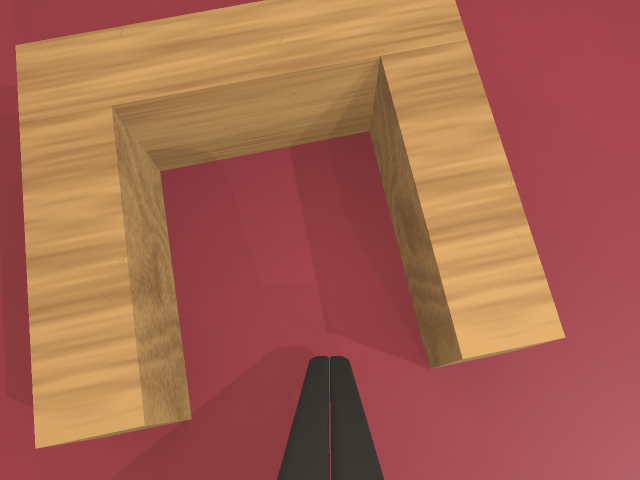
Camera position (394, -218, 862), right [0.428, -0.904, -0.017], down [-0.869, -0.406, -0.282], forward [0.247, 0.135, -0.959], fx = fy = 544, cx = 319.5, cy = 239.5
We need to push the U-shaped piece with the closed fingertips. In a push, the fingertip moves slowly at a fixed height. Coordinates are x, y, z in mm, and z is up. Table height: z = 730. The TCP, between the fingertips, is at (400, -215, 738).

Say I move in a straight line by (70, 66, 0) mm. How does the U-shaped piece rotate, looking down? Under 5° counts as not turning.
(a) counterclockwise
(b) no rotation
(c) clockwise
b

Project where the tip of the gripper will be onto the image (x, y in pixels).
(219, 20)

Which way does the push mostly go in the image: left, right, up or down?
up

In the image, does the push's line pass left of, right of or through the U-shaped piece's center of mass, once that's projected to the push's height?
Through it
